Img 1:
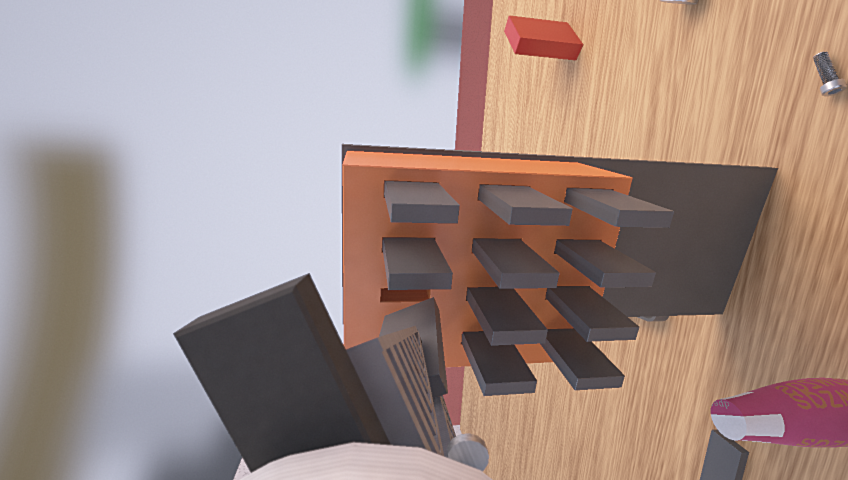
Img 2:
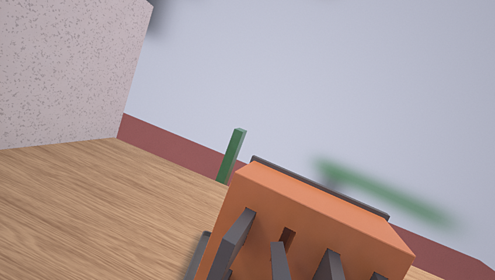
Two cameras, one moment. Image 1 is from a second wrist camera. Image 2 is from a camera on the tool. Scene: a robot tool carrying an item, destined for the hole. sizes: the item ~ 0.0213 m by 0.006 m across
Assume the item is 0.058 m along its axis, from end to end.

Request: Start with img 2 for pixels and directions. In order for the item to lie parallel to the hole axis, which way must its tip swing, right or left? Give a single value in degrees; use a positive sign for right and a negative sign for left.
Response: 10

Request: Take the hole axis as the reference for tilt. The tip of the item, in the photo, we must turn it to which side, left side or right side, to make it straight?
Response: right

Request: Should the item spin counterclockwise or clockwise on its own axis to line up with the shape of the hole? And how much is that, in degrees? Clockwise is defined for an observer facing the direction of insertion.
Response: clockwise, 25 degrees

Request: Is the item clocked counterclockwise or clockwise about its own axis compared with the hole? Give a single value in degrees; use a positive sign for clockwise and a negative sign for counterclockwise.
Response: -25

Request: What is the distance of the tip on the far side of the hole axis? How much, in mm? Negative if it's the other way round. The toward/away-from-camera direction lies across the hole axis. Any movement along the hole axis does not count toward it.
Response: 0.8

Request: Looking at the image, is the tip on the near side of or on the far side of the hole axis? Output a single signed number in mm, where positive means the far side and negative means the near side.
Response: 0.8

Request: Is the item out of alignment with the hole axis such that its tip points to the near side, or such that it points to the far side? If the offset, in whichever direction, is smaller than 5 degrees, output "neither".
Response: far side

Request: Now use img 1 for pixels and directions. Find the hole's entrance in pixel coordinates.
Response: (406, 294)

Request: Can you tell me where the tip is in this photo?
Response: (412, 312)

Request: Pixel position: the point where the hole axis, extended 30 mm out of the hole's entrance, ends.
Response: (414, 334)

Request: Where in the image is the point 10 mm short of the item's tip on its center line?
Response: (411, 322)

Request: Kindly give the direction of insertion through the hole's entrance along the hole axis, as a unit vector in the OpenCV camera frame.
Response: [-0.16, -0.34, 0.93]

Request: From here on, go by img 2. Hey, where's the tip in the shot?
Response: (277, 264)

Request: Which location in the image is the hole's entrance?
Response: (282, 247)

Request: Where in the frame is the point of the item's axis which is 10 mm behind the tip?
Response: (279, 276)

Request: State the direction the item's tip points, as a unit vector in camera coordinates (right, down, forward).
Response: [0.06, 0.04, 1.00]

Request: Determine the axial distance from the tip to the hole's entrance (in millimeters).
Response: 14.4 mm

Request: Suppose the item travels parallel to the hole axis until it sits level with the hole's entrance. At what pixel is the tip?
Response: (281, 248)

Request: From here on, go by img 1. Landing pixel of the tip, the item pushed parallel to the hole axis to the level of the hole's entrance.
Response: (408, 295)

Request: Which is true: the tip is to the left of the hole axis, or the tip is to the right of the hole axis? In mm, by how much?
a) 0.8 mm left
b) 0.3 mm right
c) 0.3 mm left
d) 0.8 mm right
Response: d

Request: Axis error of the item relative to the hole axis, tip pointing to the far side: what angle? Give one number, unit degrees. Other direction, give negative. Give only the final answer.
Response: 11

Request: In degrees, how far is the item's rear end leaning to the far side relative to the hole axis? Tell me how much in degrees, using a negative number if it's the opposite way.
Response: -11

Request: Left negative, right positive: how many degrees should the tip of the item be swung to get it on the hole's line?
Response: -7°
